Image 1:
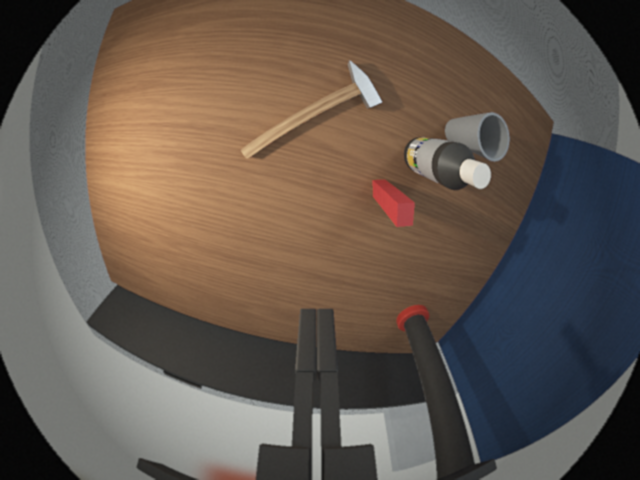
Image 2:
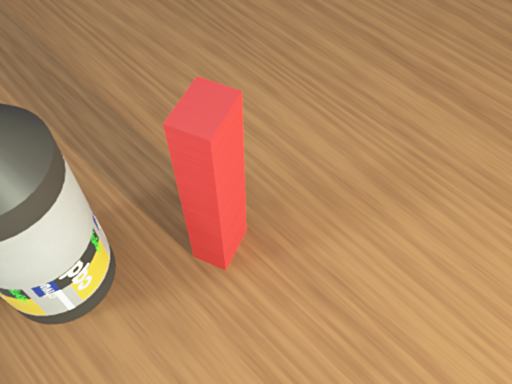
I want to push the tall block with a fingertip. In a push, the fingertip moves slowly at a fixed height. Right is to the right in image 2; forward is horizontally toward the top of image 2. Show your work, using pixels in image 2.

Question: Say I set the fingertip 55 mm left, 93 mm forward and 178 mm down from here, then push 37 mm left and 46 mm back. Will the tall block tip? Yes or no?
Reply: Center of mass: (213, 188)
Path: (287, 93) to (214, 163)
The push is 81 mm up, and the edge of the base is 16 mm past the center of mass.
Tipping takes table friction over about 0.2, and most tables have more.
Answer: Yes
